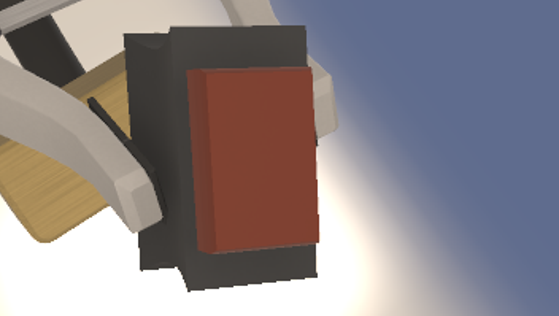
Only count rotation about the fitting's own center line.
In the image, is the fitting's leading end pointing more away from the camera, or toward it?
Toward

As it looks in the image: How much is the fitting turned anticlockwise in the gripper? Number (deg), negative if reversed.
-23

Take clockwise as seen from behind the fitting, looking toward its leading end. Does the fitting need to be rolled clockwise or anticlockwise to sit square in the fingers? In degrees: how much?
23° clockwise
